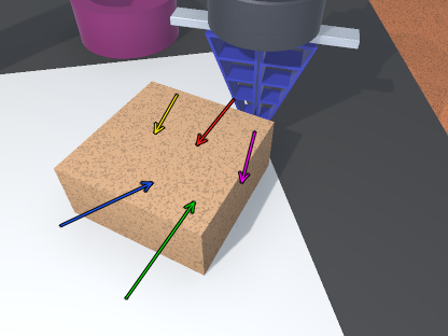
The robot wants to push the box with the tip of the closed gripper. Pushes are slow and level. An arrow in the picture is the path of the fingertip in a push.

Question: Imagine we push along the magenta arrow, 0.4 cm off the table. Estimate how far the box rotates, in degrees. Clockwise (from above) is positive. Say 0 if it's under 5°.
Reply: 21
